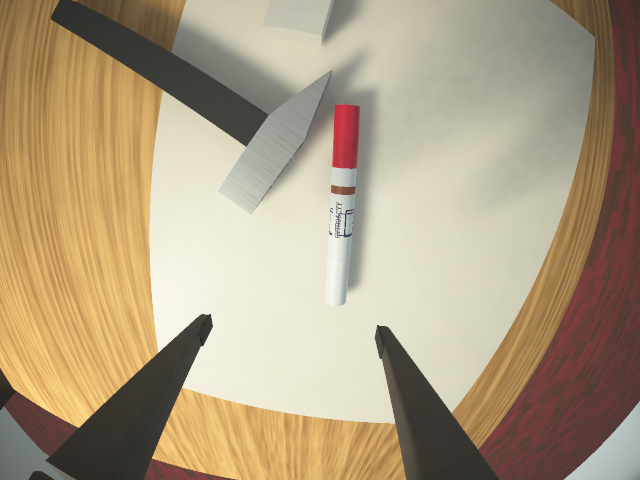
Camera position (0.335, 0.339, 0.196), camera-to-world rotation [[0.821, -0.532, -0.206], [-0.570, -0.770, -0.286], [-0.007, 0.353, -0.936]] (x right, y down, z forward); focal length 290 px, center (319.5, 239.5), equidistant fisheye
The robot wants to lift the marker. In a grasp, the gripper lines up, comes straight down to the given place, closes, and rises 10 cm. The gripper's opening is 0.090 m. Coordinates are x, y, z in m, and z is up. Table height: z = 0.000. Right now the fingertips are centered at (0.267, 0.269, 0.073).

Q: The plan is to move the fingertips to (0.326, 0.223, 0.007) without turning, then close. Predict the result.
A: A finger hits the marker on the way in.
